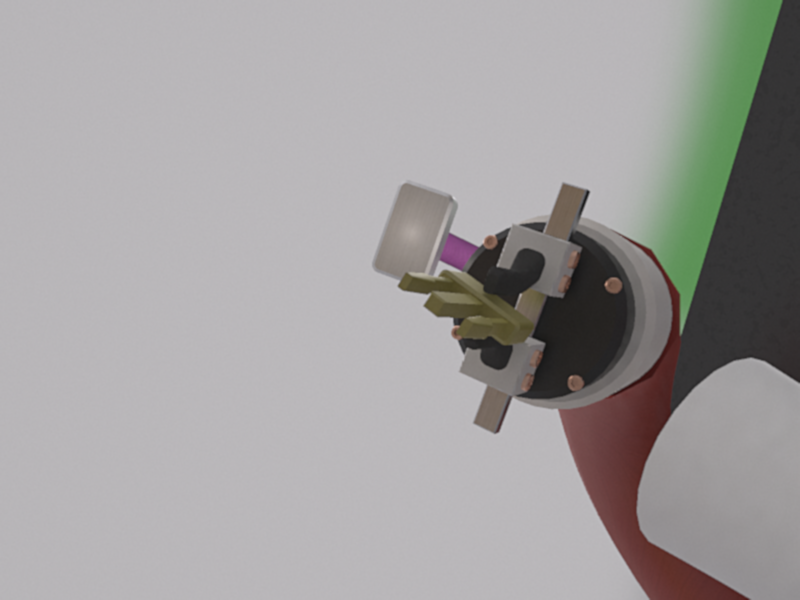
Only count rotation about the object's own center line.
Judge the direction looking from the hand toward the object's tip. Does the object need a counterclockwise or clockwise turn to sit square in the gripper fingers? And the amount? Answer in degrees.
clockwise, 14.6 deg

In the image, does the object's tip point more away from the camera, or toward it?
toward

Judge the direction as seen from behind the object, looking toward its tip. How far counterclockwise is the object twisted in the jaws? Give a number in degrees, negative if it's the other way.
14.6

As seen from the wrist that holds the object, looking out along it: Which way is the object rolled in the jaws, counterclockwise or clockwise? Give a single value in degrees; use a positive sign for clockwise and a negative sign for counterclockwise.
-14.6

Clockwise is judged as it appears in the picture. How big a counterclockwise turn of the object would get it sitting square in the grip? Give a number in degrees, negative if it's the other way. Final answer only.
14.6
